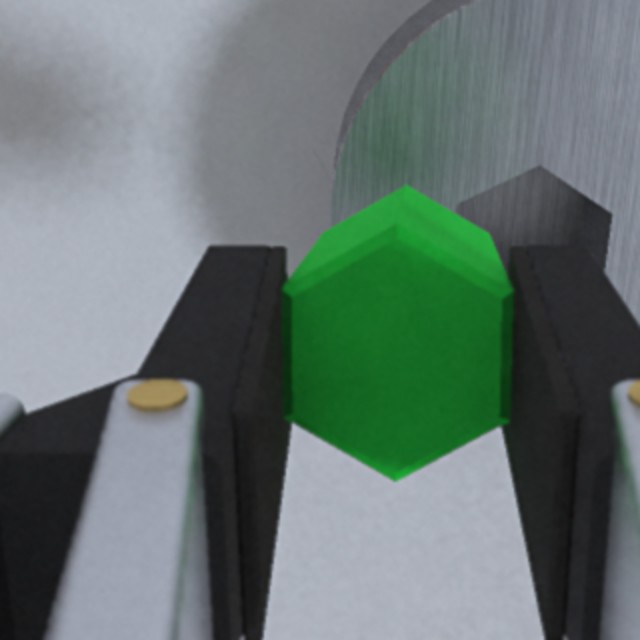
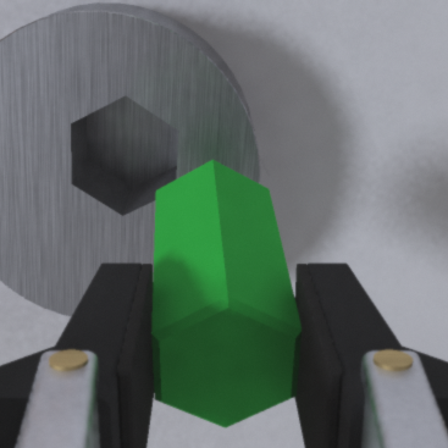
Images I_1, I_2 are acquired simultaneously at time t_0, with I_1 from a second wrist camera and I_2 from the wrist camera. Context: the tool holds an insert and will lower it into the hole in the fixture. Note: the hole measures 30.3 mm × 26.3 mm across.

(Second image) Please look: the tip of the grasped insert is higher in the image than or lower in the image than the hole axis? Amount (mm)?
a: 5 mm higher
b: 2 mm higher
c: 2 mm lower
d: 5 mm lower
d
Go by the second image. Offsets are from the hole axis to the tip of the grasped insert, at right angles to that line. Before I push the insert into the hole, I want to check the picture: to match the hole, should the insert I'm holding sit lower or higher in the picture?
higher
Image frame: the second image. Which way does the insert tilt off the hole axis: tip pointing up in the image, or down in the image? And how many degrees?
Up, 10°
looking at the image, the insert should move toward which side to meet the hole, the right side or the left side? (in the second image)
the left side
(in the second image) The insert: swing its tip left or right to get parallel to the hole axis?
Right
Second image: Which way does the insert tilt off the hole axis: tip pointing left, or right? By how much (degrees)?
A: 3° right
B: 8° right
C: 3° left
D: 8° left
C
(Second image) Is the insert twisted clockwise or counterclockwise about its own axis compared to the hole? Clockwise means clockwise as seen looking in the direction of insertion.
Counterclockwise
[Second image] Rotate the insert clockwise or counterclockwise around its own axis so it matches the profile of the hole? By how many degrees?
Clockwise, 4°
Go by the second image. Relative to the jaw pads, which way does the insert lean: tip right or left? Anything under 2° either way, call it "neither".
Left
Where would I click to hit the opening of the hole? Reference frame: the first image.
(530, 252)
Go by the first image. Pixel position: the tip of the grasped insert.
(405, 279)
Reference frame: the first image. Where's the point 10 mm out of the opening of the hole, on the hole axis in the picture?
(537, 271)
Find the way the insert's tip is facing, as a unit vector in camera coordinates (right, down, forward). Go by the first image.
[0.04, -0.17, 0.99]
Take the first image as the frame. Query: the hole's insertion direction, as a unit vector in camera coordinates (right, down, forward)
[0.00, -0.34, 0.94]
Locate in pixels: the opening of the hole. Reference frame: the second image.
(124, 157)
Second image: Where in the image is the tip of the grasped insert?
(212, 215)
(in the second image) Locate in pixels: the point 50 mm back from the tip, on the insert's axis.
(226, 360)
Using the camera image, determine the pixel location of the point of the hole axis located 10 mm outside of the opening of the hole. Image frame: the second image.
(119, 167)
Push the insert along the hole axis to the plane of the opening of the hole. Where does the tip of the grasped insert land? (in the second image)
(212, 179)
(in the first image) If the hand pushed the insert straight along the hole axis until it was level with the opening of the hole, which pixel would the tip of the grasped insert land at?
(401, 221)
